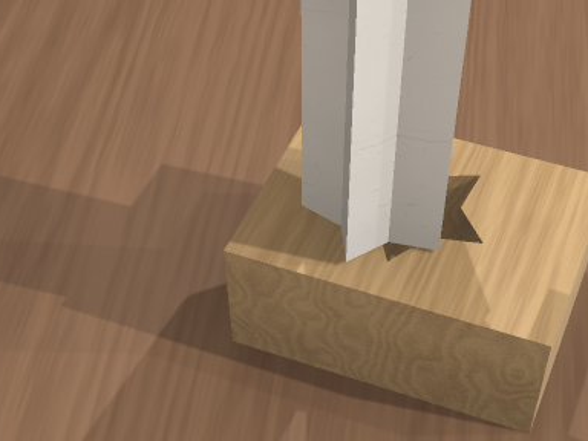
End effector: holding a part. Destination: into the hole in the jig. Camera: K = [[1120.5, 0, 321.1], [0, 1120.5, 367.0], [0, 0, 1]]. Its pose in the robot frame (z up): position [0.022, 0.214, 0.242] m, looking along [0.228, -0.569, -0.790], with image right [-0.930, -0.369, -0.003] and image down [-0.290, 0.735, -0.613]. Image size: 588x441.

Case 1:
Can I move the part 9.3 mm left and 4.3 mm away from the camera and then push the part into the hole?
Not yet. That move goes the wrong way. Swing the part's tail end 2° toward the camera, pivoting on its bottom. Twist it 4° counterclockwise, as seen from its tail end. Shift the part 9.3 mm right and 4.3 mm away from the camera. Then push it straight in.
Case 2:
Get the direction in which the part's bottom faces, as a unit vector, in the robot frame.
[0.00, 0.04, -1.00]
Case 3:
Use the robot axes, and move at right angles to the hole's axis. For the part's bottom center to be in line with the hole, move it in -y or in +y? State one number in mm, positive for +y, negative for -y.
-6.7
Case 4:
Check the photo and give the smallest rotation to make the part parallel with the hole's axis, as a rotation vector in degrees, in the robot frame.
[-2, 0, 0]
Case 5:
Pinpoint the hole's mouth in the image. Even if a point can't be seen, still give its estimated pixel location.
[414, 205]
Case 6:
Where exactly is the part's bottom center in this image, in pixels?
[378, 212]
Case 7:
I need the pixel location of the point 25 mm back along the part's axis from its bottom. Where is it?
[384, 135]
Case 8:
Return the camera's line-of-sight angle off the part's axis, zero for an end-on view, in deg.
48
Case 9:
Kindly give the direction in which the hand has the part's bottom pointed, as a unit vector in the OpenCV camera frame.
[-0.01, 0.64, 0.77]
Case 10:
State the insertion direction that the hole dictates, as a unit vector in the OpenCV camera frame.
[0.00, 0.61, 0.79]
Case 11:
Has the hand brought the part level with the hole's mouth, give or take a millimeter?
yes
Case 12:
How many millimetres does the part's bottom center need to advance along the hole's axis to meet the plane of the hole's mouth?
0.8 mm
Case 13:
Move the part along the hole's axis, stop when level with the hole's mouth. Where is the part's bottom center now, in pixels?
[378, 214]
